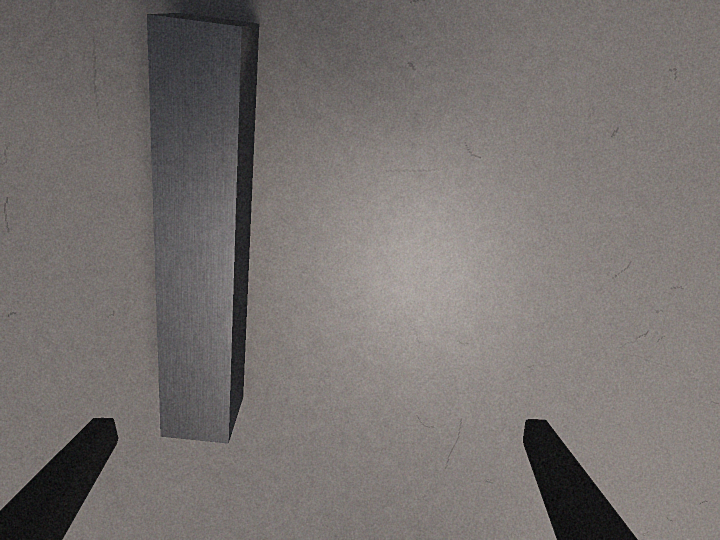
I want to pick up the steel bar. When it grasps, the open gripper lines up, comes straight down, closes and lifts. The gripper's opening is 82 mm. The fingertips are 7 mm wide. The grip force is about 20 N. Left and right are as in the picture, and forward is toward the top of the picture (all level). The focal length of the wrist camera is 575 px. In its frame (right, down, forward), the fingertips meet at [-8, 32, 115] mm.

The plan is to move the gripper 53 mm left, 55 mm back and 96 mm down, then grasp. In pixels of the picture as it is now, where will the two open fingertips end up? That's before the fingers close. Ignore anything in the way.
[103, 375] and [311, 375]

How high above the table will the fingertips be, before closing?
14 mm

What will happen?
It swings in the fingers, since they grip too far from its center of mass.

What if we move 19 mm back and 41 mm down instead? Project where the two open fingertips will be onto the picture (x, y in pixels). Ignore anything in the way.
[186, 383] and [479, 384]

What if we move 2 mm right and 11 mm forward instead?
[118, 384] and [543, 385]

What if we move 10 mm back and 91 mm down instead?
[223, 277] and [457, 277]

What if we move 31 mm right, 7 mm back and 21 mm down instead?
[286, 395] and [630, 396]
